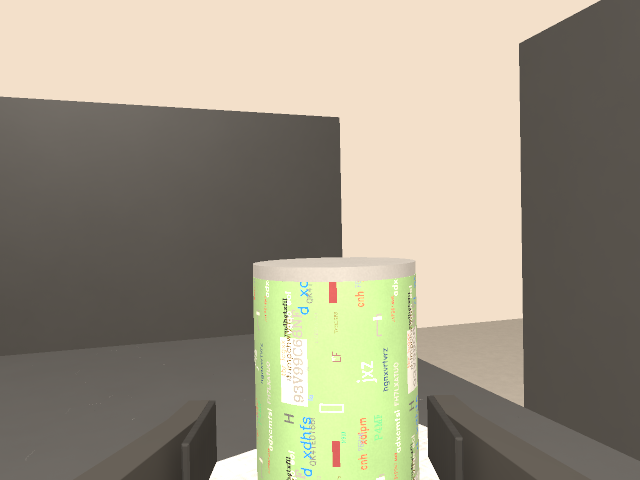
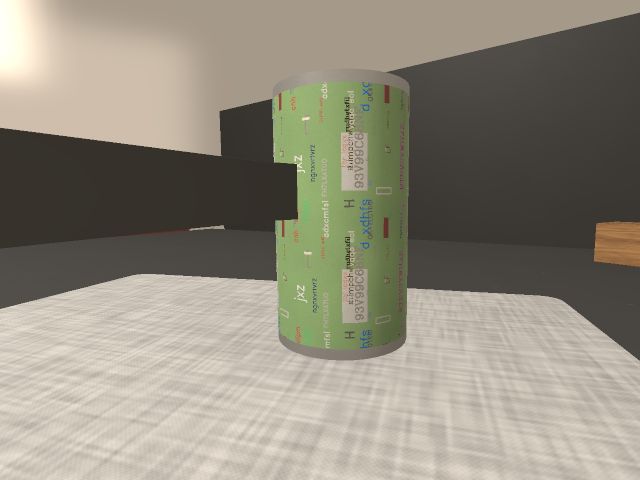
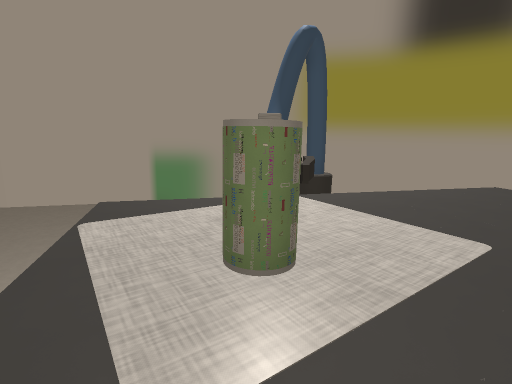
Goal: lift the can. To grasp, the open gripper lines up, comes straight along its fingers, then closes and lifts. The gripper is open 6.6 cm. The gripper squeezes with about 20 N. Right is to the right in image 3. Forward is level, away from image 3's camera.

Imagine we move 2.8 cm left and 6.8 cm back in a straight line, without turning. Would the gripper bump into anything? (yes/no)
yes
